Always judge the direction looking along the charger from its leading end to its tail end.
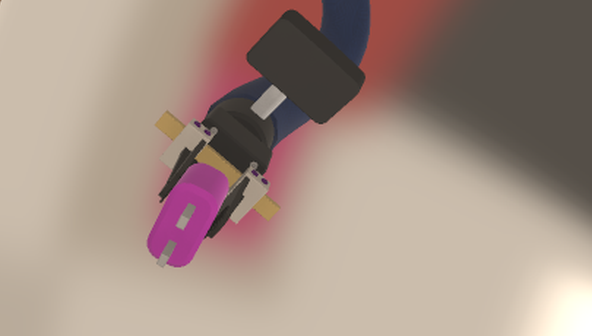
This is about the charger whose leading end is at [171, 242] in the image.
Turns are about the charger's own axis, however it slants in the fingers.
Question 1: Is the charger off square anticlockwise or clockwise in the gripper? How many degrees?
Anticlockwise, 13°
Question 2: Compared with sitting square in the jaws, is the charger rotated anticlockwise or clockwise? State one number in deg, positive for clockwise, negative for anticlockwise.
-13
